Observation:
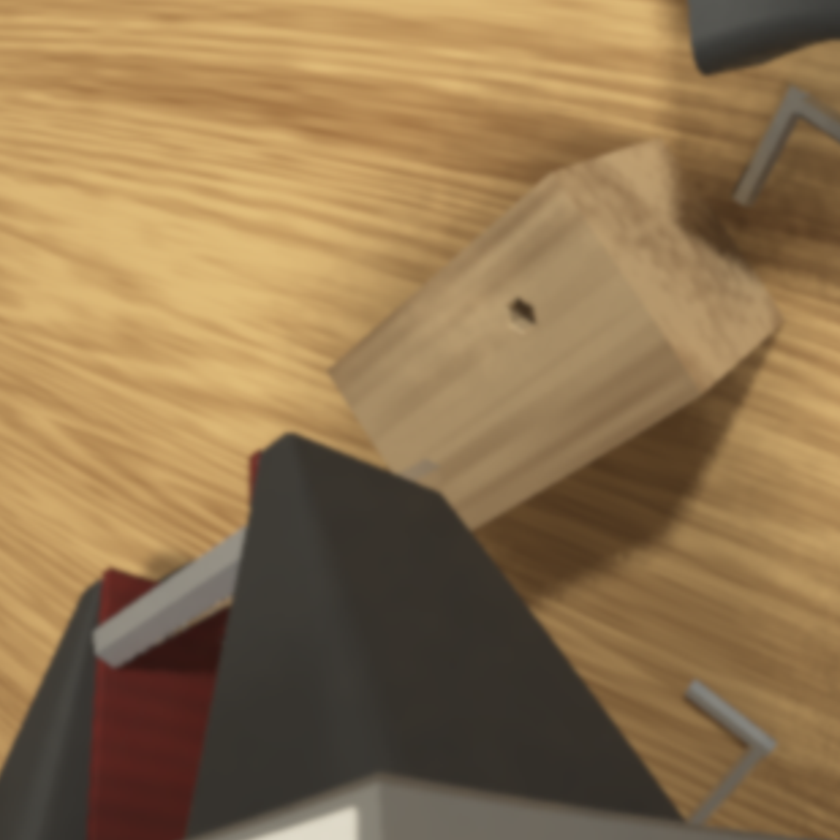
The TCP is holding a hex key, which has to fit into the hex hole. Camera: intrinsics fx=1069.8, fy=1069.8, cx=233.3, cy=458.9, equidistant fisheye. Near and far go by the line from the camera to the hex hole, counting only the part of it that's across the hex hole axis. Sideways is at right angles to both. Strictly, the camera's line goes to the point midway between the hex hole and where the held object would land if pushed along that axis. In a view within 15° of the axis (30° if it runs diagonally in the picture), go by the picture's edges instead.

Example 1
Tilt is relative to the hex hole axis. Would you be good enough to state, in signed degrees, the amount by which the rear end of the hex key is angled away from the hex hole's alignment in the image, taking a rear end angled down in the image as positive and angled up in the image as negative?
-3°
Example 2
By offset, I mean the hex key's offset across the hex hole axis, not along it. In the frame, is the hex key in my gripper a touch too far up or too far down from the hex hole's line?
down
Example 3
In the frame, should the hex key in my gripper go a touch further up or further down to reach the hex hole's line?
up
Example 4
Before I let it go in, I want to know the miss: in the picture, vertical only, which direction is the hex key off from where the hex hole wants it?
Down
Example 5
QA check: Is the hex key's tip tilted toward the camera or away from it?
The tip is tilted 12° away from the camera.
